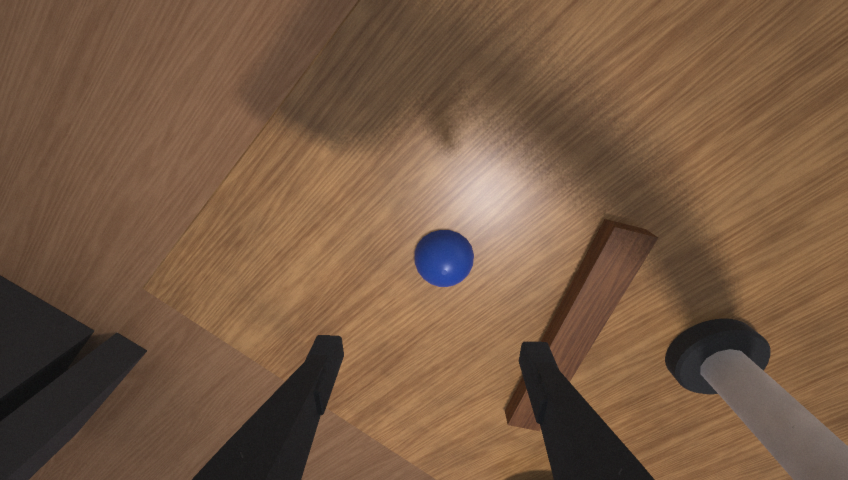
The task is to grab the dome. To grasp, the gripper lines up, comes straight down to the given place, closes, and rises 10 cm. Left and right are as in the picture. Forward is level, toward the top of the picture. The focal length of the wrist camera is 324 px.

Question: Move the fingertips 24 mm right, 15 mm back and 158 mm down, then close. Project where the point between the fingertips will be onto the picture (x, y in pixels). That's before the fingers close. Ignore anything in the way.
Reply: [460, 231]

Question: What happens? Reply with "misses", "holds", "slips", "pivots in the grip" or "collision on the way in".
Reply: misses
